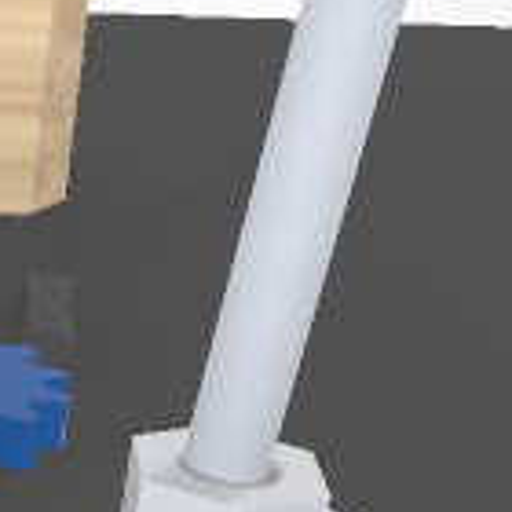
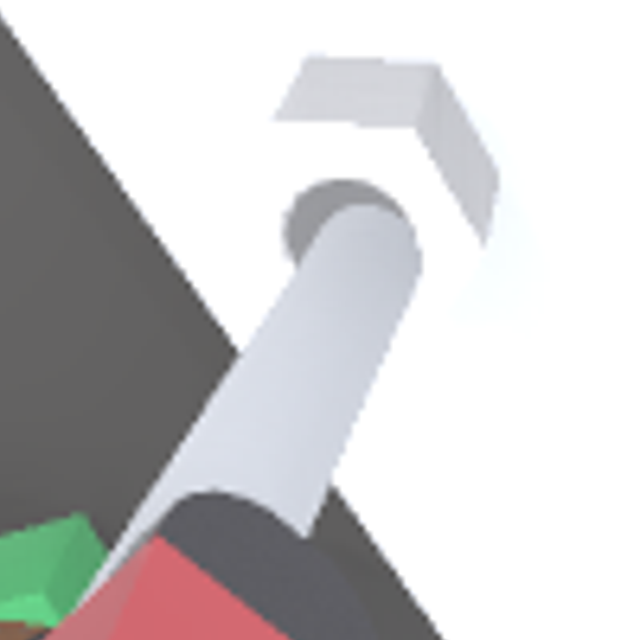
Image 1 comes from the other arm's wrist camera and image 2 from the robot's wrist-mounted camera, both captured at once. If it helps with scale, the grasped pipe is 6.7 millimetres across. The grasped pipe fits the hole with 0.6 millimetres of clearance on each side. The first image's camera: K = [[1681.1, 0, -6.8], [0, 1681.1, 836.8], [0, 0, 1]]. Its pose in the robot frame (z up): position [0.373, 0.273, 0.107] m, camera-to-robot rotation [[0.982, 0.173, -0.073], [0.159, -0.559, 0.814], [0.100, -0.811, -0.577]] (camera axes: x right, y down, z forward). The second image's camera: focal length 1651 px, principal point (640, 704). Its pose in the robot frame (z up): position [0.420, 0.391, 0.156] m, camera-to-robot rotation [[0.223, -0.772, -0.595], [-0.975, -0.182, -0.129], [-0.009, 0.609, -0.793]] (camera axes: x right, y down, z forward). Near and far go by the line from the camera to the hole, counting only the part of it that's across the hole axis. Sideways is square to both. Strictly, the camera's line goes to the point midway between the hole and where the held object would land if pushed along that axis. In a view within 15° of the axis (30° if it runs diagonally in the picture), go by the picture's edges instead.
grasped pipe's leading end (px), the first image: (224, 465)
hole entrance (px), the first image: (229, 465)
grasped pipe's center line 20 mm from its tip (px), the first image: (297, 205)
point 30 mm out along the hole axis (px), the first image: (308, 56)
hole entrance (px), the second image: (348, 244)
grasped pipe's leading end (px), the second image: (369, 258)
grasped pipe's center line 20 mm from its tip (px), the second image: (306, 375)
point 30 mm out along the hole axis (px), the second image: (256, 484)
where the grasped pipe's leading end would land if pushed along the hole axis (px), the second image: (370, 255)
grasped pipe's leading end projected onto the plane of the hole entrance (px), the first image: (223, 471)
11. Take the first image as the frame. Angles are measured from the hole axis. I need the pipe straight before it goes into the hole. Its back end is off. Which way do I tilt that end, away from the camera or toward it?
Toward the camera.
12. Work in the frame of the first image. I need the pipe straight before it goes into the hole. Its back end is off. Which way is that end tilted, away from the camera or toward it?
Away from the camera.
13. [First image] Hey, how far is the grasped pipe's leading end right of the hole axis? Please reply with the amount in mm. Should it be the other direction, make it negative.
-0.4
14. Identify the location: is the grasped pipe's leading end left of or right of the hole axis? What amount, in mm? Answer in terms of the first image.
0.4 mm left
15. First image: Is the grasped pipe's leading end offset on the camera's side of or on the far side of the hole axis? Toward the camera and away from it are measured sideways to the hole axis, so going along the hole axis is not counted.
camera's side
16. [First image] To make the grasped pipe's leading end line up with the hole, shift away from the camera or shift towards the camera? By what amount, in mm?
1.4 mm away
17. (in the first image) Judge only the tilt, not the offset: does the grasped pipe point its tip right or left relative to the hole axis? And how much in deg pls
5° left
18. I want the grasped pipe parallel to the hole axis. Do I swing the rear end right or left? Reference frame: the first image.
left
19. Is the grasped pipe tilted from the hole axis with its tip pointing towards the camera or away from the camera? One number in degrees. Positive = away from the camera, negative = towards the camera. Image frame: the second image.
4
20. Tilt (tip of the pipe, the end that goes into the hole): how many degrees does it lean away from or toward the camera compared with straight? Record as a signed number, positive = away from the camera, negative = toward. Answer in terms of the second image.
4°
